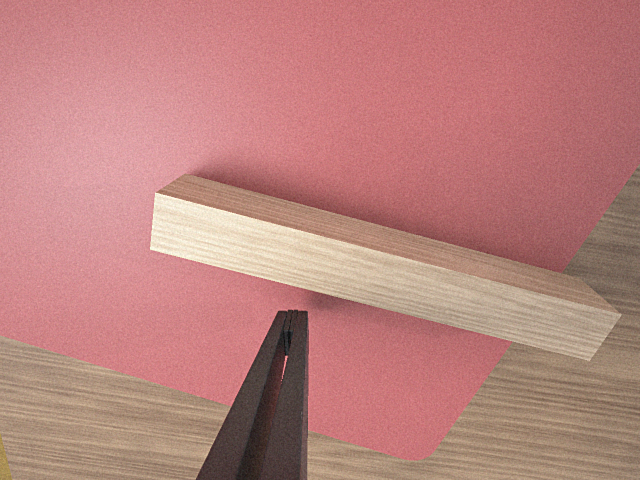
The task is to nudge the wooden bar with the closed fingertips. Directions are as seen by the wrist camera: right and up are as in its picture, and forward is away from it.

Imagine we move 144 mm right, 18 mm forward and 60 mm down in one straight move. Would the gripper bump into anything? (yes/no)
no

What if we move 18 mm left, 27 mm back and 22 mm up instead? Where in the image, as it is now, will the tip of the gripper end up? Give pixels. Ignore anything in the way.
(245, 281)

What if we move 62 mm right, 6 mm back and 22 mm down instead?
(430, 371)

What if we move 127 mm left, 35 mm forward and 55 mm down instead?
(71, 406)
